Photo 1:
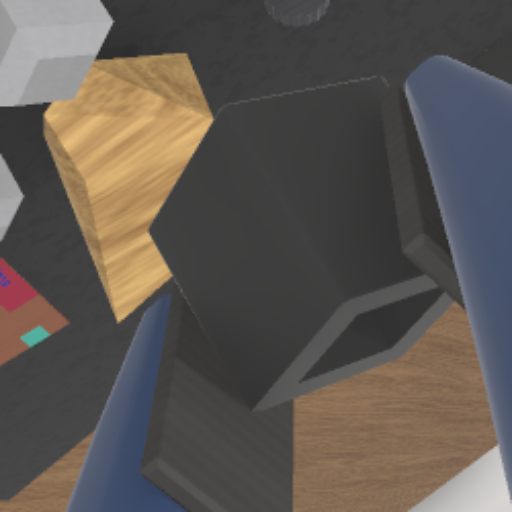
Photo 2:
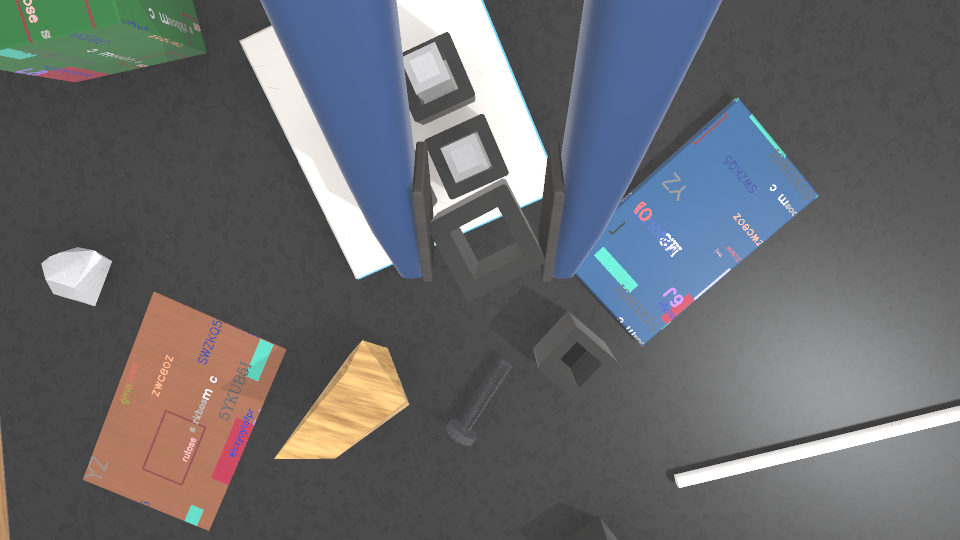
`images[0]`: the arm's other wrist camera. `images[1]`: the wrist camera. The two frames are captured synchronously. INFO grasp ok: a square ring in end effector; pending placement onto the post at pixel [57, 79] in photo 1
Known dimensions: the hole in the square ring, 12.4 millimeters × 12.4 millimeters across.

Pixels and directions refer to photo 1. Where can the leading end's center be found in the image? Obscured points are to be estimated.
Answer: (263, 153)
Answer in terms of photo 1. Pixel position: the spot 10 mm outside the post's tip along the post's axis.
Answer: (105, 162)
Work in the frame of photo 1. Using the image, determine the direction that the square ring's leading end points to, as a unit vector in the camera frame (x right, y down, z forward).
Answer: [-0.49, -0.77, 0.40]
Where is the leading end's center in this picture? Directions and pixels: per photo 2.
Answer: (488, 230)
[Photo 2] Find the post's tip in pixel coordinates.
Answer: (464, 158)
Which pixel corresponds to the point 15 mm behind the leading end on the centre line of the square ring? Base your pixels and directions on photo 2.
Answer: (486, 239)
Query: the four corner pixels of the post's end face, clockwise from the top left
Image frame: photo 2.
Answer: (449, 152), (470, 142), (479, 164), (459, 173)
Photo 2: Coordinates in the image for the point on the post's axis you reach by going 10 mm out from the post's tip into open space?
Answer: (463, 158)
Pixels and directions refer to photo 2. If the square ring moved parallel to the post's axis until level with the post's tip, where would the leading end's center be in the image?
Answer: (487, 225)
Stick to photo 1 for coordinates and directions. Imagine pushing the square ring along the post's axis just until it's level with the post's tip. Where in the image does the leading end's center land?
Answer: (211, 74)
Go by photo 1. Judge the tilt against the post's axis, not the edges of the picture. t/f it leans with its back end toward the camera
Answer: false
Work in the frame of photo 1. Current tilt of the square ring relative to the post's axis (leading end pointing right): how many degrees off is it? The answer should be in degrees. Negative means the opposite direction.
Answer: +1
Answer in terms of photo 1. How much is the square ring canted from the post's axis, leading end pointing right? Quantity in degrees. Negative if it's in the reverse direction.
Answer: +1
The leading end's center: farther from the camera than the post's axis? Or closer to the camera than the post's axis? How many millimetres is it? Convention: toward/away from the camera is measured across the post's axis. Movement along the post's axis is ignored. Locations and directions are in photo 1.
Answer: 14.4 mm farther
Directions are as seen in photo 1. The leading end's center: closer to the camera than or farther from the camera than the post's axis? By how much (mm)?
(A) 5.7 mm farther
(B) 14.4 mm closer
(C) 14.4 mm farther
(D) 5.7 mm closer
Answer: C
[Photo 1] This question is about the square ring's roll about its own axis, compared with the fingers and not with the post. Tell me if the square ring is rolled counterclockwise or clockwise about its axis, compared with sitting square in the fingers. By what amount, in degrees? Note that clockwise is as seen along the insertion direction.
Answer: 28° counterclockwise
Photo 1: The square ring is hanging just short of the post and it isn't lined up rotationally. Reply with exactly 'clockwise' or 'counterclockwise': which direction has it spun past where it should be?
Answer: counterclockwise
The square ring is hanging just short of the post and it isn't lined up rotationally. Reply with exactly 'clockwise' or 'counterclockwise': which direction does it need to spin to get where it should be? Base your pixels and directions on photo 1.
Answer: clockwise
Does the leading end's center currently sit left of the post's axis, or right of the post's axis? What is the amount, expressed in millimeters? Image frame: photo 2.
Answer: 6.2 mm right
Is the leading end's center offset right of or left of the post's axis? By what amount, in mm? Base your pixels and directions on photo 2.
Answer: 6.2 mm right
